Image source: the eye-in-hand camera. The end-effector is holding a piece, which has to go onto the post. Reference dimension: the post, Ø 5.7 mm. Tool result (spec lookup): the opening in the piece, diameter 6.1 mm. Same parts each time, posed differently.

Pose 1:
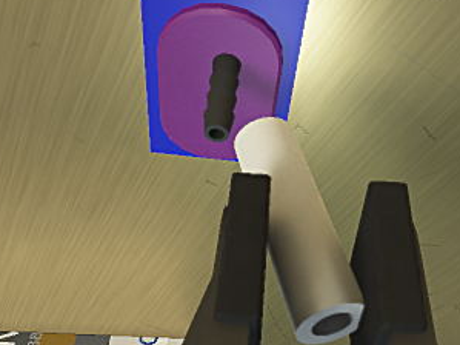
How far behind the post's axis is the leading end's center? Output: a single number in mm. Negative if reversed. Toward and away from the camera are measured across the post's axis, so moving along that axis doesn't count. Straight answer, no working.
-2
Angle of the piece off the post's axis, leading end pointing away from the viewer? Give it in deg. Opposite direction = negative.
4
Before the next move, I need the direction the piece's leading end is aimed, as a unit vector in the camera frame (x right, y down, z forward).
[-0.29, -0.72, 0.63]

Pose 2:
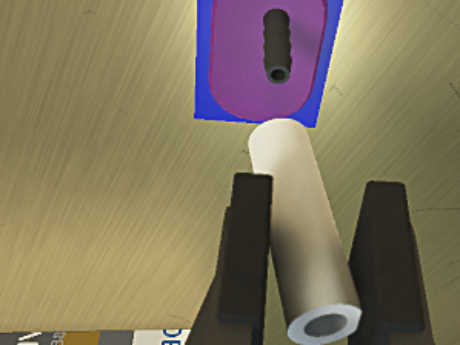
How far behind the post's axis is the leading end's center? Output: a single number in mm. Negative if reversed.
2
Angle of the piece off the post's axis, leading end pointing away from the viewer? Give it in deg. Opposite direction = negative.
-1
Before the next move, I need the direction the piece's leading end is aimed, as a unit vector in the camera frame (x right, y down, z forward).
[-0.20, -0.71, 0.67]

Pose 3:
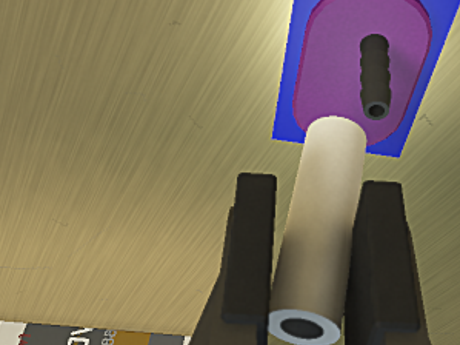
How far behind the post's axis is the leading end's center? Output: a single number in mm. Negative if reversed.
3
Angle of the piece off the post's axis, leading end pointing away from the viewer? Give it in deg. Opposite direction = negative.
-1
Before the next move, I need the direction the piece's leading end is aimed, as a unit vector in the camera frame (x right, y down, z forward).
[0.17, -0.74, 0.65]

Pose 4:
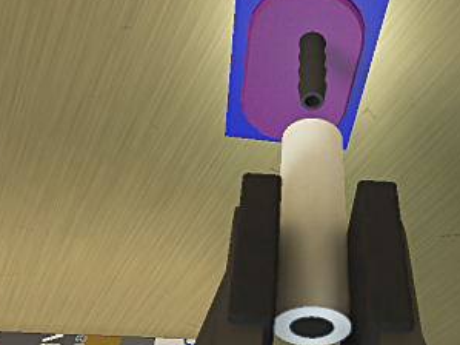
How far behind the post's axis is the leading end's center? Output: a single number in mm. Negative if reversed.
0
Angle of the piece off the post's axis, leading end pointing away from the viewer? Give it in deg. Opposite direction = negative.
0
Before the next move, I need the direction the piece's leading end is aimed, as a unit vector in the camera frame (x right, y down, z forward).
[0.02, -0.72, 0.69]

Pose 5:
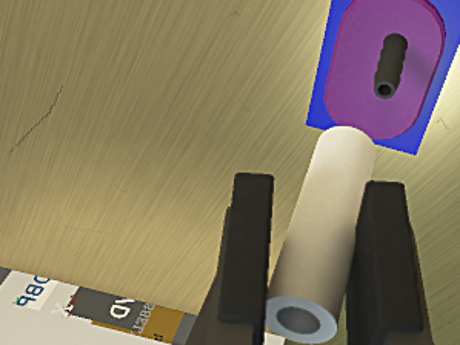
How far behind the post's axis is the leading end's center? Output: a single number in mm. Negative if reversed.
-2
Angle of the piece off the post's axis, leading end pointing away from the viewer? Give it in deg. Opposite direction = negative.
0
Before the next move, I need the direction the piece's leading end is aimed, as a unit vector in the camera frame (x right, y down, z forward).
[0.24, -0.65, 0.72]

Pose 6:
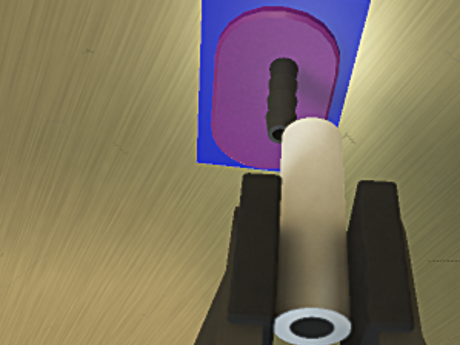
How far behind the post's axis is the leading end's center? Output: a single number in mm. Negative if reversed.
1
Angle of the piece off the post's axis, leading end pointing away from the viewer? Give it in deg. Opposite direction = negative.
-1
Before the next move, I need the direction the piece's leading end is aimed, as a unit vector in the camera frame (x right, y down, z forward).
[0.02, -0.73, 0.69]

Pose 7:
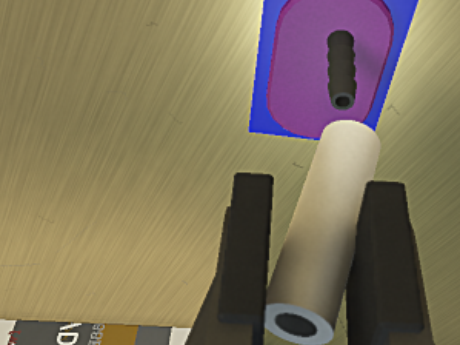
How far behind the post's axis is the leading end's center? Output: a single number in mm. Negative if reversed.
0
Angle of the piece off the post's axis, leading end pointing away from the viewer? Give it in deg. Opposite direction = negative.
2
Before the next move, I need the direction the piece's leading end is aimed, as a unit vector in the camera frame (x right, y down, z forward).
[0.27, -0.71, 0.65]

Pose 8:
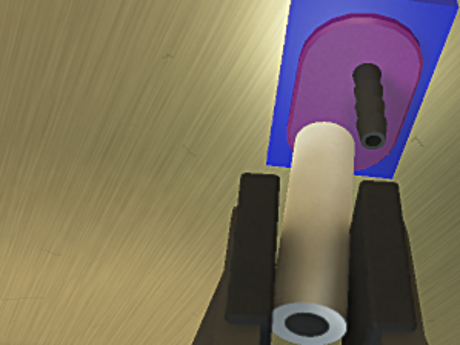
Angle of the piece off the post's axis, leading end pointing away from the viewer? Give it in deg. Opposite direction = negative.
3
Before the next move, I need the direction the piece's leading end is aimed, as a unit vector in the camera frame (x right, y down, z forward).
[0.10, -0.69, 0.72]
